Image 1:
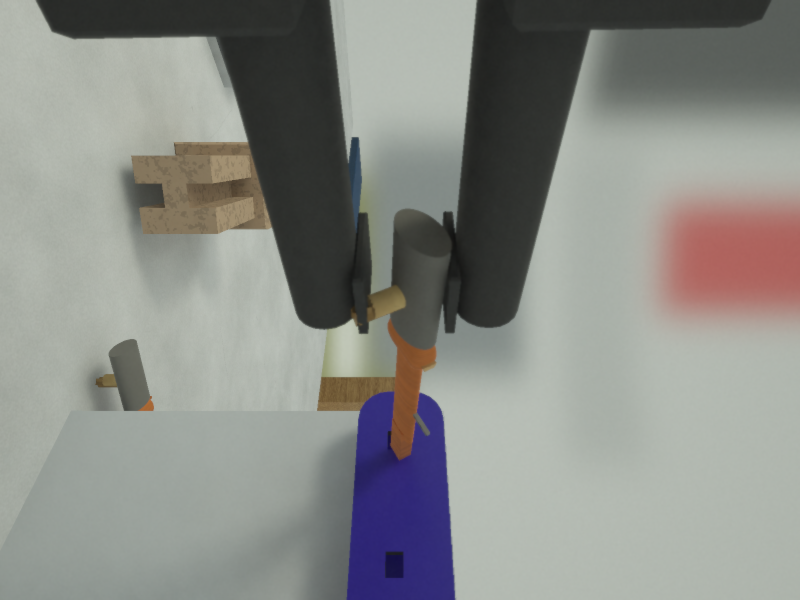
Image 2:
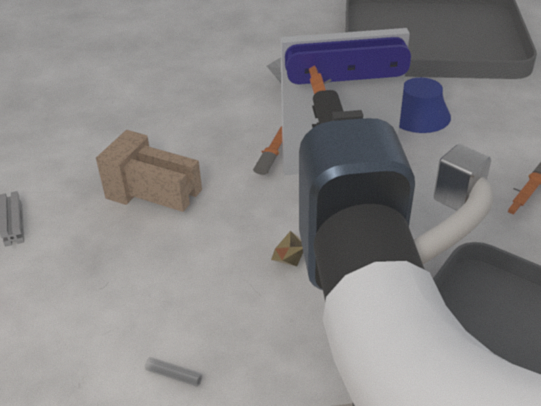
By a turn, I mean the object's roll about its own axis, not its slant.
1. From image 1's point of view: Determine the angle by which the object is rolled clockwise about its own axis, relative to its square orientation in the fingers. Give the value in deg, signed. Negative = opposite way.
-30
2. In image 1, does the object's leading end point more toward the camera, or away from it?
Away
